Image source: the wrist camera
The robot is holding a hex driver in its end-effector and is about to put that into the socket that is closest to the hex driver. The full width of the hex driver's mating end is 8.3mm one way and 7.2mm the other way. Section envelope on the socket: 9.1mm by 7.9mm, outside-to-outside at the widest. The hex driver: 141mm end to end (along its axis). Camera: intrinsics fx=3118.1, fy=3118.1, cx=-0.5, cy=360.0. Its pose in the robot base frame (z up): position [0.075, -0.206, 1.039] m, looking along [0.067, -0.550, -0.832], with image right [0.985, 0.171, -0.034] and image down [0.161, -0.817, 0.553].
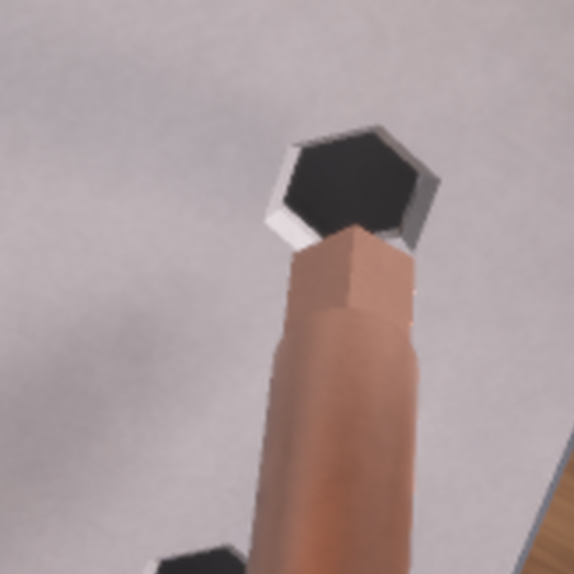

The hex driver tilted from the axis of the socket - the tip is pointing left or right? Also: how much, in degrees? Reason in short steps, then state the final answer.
Tip at [353, 282]
20 mm back along its center line: [337, 468]
If it were straight, that would be at [375, 479]
The difference has a component of 36.7 px left
At about 18.69 px/mm, that's 36.7 / 18.69 = 2.0 mm
Its tail end leans asin(2.0 / 20) = 6° that way, so its tip points right
Answer: right, 6°
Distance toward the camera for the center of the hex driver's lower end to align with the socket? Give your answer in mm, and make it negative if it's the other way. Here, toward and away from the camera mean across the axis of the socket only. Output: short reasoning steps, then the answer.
Tip at [353, 282], socket at [351, 200]
Gap along the axis ≈ 10.2 mm
Pushed straight in, it lands at [343, 194]
Its miss has a component of 7.1 px toward the camera
Scale that way ≈ 13.87 px/mm
Offset = 7.1 / 13.87 = 0.5 mm
Answer: -0.5
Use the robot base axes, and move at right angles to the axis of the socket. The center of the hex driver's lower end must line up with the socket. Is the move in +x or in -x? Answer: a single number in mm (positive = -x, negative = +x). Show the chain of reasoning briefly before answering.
Move right ≈ 0.5 mm, along [0.95, 0.33, 0.00]
Move away from the camera ≈ 0.5 mm, along [0.33, -0.95, 0.00]
x: 0.5 × 0.95 + 0.5 × 0.33 = 0.6 mm
Answer: -0.6
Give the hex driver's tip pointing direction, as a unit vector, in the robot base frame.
[0.11, -0.01, -0.99]
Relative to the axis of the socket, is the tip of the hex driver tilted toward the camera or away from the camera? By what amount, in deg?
away, 3°
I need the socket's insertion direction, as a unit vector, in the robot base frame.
[0.00, 0.00, -1.00]
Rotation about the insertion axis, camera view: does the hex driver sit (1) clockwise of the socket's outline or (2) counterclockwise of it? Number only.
2
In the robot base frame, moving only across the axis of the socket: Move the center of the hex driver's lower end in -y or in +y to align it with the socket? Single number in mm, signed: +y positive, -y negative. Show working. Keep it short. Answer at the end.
Move right ≈ 0.5 mm, along [0.95, 0.33, 0.00]
Move away from the camera ≈ 0.5 mm, along [0.33, -0.95, 0.00]
y: 0.5 × 0.33 + 0.5 × -0.95 = -0.3 mm
Answer: -0.3
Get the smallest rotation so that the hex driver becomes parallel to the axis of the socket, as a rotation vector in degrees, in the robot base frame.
[1, 6, 0]
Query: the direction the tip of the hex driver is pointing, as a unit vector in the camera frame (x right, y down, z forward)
[0.14, -0.52, 0.84]
